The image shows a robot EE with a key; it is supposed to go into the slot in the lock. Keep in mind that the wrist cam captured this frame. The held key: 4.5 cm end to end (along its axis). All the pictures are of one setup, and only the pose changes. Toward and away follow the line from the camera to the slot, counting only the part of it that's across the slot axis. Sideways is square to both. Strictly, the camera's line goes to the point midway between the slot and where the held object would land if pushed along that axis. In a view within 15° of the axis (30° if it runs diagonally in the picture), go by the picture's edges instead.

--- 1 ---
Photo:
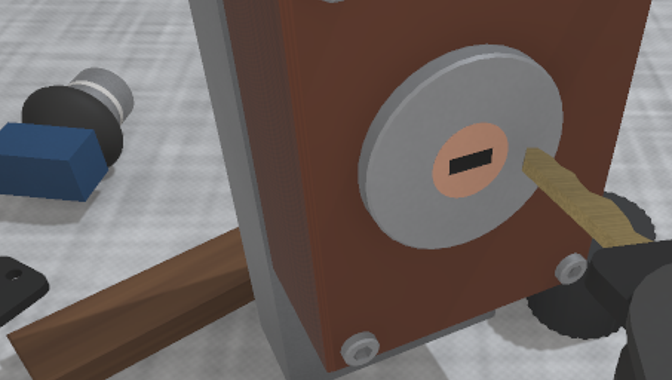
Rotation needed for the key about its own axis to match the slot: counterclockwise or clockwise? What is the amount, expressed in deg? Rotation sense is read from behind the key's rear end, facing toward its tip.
Counterclockwise, 12 deg
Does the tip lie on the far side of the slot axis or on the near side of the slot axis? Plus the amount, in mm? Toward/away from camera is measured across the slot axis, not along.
Far side, 6.3 mm
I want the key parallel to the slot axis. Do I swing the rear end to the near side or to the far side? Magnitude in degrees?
Far side, 6 deg
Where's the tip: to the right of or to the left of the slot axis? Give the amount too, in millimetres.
Right, 6.7 mm
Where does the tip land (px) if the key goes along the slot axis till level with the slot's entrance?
(525, 148)
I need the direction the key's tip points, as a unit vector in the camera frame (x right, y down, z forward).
[-0.44, -0.57, 0.69]

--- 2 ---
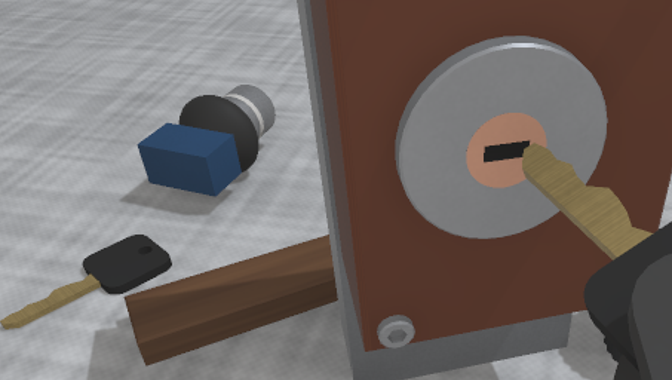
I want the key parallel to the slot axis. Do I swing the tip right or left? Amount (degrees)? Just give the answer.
Right, 9 deg
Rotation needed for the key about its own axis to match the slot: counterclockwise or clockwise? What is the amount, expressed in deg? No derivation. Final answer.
Clockwise, 22 deg
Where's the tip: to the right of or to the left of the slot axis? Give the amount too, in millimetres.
Right, 2.8 mm
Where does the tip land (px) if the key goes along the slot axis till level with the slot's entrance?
(527, 146)
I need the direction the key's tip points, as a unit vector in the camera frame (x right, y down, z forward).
[-0.44, -0.57, 0.69]

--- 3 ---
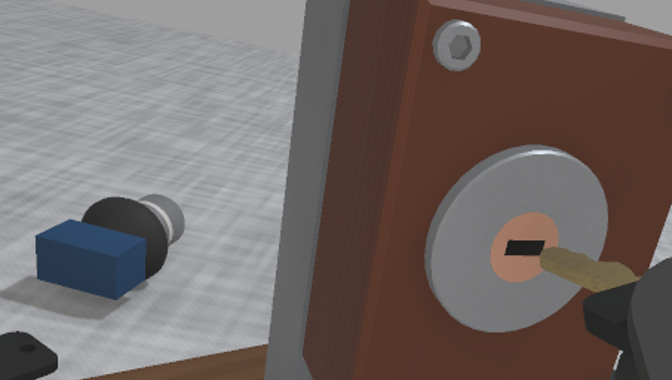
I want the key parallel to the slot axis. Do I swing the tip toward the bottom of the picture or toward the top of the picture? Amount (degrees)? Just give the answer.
Up, 9 deg
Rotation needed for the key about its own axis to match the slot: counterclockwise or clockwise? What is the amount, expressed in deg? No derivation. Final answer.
Clockwise, 17 deg
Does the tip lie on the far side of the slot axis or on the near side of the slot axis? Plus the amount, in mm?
Far side, 3.0 mm
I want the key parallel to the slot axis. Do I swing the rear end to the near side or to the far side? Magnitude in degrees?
Far side, 15 deg
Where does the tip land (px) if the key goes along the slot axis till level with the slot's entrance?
(543, 248)
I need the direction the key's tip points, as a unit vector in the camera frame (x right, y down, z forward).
[-0.32, -0.20, 0.92]

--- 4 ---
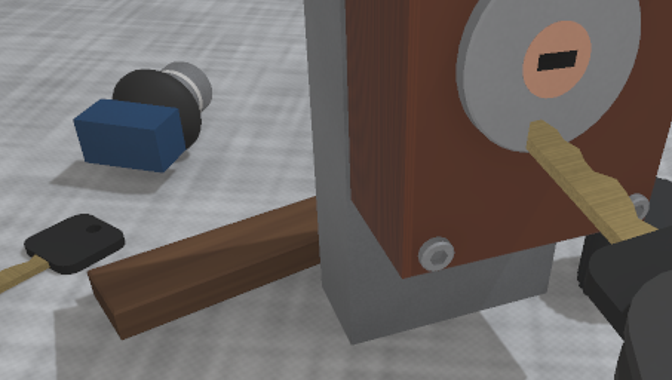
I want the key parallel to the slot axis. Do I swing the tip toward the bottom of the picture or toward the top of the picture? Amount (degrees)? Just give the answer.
Down, 5 deg
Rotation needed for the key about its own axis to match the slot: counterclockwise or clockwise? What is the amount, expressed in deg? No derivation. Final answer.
Clockwise, 4 deg
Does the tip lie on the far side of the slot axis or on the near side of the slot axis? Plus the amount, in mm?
Near side, 5.7 mm
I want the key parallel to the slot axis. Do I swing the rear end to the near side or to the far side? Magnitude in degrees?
Near side, 4 deg
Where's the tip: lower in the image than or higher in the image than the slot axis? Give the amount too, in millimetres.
Lower, 9.2 mm
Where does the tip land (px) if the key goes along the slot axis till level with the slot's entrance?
(496, 94)
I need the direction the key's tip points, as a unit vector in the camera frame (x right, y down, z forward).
[-0.43, -0.66, 0.62]

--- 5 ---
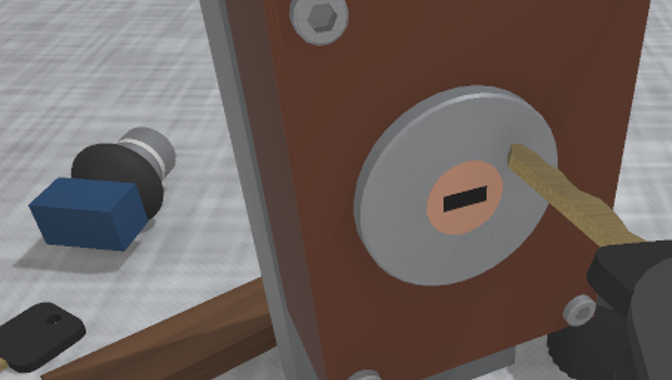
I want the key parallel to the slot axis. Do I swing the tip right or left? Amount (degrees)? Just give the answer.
Right, 2 deg
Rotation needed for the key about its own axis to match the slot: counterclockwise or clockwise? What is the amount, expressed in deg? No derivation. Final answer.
Counterclockwise, 17 deg
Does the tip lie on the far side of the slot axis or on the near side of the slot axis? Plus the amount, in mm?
Near side, 0.1 mm
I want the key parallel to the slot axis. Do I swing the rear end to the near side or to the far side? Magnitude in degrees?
Near side, 5 deg
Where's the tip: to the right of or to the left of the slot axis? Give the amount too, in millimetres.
Right, 9.7 mm
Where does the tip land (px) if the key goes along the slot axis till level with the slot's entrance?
(513, 149)
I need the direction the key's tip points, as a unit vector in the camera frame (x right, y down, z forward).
[-0.51, -0.58, 0.64]

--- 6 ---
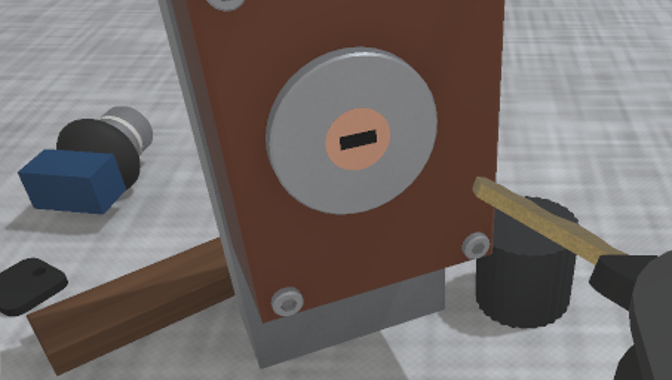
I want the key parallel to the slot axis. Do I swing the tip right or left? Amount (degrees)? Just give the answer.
Right, 14 deg
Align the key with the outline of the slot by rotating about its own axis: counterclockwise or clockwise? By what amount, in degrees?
Counterclockwise, 27 deg
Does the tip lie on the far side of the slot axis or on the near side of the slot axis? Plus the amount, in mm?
Near side, 4.1 mm
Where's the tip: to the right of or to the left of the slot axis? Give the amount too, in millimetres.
Right, 9.9 mm
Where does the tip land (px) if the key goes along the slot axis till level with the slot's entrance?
(387, 87)
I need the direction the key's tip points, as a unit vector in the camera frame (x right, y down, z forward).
[-0.66, -0.45, 0.60]

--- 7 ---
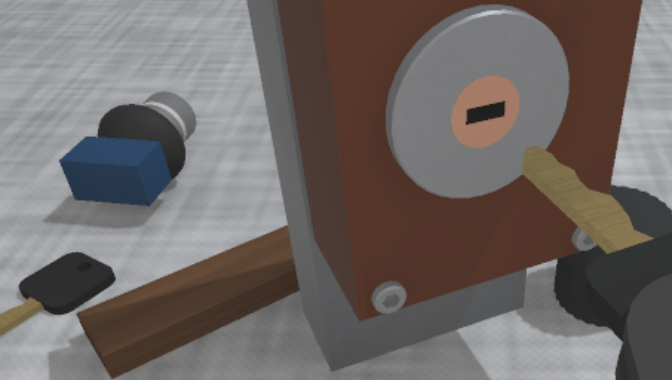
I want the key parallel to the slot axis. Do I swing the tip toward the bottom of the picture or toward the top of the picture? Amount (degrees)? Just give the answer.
0 deg
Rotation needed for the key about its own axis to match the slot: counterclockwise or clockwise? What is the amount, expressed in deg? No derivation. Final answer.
0 deg
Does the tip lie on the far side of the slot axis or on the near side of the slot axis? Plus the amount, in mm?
0.0 mm
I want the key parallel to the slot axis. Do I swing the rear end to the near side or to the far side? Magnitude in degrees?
0 deg
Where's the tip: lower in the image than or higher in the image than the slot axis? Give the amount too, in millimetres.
0.0 mm
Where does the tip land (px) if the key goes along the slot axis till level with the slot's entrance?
(485, 112)
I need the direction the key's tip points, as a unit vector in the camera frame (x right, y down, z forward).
[-0.44, -0.57, 0.69]

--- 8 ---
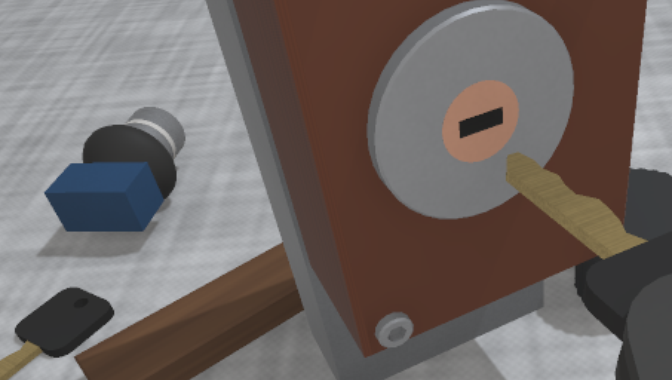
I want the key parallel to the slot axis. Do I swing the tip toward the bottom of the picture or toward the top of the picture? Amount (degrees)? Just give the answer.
Up, 2 deg
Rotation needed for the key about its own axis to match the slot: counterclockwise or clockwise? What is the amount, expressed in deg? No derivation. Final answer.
Counterclockwise, 5 deg
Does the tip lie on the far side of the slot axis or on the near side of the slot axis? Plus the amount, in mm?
Far side, 6.2 mm
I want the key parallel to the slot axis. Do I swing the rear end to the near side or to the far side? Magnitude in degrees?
Near side, 2 deg
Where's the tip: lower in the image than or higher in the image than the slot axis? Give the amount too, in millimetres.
Lower, 1.1 mm
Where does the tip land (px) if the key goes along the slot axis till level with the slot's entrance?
(501, 150)
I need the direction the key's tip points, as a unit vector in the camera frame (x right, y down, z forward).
[-0.52, -0.54, 0.66]
